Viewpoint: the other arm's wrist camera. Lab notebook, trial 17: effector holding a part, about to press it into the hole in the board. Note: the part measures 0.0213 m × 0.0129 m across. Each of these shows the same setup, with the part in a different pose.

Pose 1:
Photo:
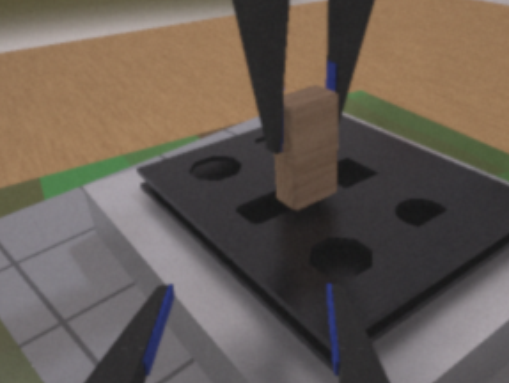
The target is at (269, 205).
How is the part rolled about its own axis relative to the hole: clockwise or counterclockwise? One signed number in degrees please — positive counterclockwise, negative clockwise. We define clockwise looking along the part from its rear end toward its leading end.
0
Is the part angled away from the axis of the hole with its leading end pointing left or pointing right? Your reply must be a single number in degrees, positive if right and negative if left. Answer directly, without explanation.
0
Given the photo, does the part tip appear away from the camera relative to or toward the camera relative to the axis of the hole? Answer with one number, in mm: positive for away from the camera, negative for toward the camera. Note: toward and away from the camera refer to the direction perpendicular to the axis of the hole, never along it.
1

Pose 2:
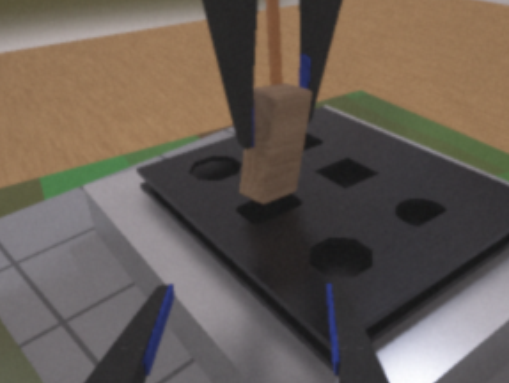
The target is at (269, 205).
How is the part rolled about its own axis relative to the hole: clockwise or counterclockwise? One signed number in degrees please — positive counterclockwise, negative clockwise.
14
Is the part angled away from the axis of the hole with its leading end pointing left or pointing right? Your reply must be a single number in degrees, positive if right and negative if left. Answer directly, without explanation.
-10
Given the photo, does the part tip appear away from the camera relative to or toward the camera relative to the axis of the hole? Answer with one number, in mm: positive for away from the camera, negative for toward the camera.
2

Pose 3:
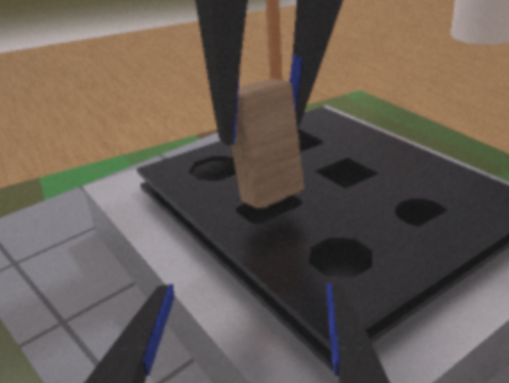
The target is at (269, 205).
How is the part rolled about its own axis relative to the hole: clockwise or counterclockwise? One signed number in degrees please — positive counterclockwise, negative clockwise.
1
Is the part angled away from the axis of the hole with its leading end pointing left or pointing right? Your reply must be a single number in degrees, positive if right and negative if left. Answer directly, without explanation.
5
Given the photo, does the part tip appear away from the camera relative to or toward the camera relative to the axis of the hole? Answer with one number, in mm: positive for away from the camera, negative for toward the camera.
-7

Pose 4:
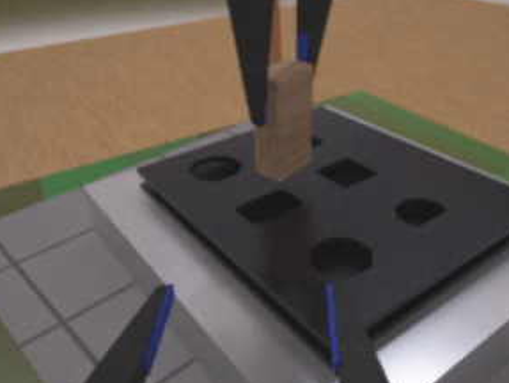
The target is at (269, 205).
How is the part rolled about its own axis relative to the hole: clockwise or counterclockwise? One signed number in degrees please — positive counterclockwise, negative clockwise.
15
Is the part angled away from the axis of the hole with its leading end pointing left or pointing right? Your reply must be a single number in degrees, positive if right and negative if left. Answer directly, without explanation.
-2
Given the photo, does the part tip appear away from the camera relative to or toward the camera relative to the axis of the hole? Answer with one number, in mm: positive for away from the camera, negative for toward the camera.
12

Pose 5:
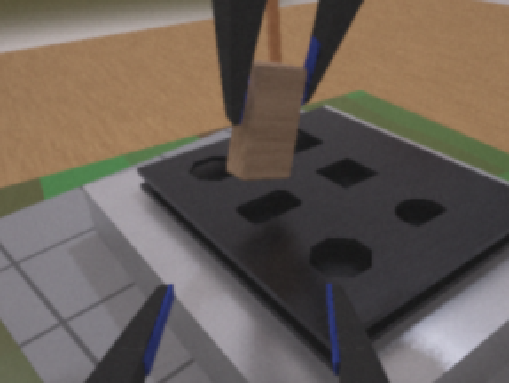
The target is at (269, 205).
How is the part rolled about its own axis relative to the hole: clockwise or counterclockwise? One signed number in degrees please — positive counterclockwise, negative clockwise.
-1
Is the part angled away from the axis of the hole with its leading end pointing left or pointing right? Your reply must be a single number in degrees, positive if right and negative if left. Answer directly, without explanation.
-12
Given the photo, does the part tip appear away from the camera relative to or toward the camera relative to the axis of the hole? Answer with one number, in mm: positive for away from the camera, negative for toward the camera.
-2

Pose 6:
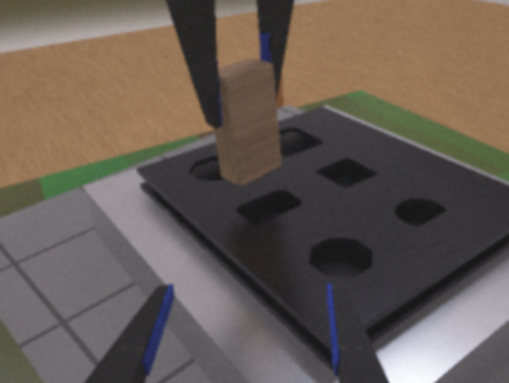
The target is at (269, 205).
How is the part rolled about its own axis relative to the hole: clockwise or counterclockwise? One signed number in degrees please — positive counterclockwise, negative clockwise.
7
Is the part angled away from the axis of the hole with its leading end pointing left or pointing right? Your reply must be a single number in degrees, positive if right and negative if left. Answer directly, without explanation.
2
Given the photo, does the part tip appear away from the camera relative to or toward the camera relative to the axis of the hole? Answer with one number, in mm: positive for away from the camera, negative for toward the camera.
5

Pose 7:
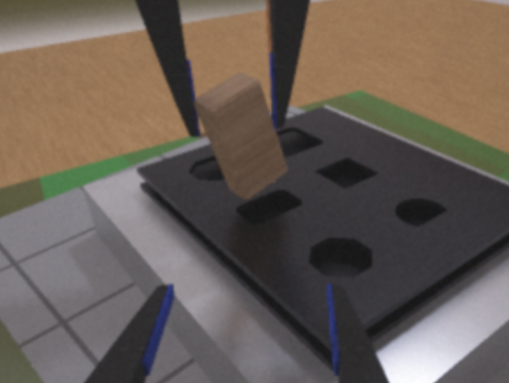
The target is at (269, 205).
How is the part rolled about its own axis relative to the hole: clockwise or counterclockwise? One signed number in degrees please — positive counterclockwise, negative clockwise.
0
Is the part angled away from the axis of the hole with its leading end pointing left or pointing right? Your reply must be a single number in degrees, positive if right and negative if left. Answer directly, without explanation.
12
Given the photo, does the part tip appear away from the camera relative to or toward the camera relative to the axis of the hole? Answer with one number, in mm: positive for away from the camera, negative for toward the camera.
5

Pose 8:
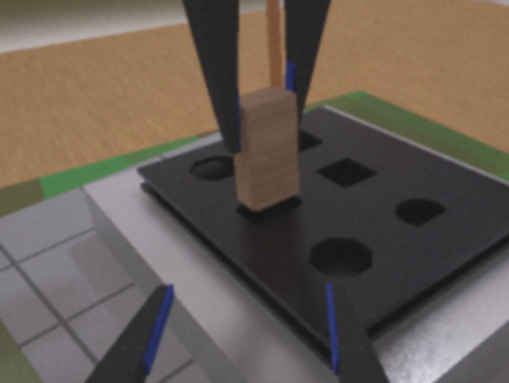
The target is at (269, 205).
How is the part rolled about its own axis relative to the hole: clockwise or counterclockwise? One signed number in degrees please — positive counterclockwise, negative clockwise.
0
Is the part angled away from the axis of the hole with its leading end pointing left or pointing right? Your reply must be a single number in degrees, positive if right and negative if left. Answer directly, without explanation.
0
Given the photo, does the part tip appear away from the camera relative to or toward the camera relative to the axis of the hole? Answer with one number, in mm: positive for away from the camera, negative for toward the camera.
0
